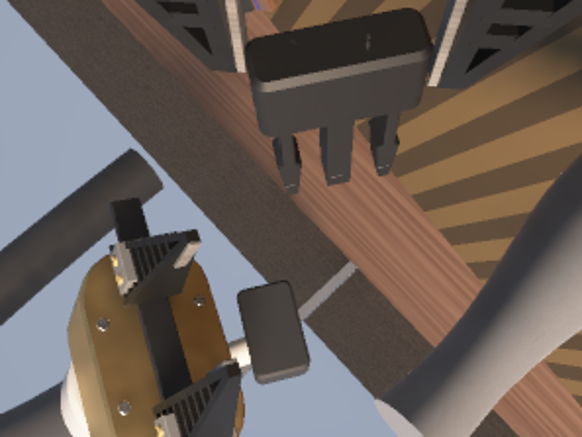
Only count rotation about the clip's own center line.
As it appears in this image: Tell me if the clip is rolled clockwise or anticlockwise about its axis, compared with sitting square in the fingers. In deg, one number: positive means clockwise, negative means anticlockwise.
-17.1
